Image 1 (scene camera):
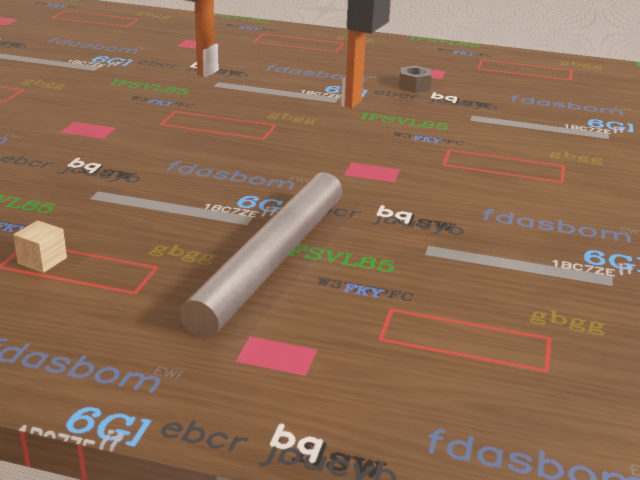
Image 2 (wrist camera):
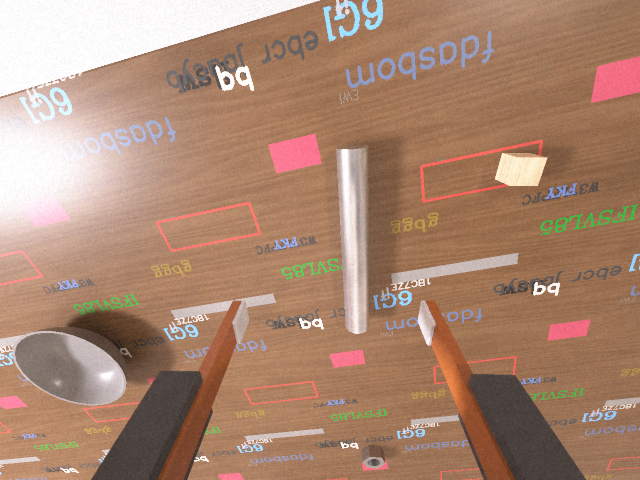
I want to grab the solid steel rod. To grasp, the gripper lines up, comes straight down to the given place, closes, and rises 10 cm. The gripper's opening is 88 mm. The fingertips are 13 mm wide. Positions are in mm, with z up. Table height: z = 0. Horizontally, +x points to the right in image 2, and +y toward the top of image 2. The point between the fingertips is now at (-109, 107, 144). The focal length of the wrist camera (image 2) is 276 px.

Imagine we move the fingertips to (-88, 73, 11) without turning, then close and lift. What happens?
It's held firmly, and lifts cleanly.

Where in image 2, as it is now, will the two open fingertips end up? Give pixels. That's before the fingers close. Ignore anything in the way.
(307, 248) and (396, 248)
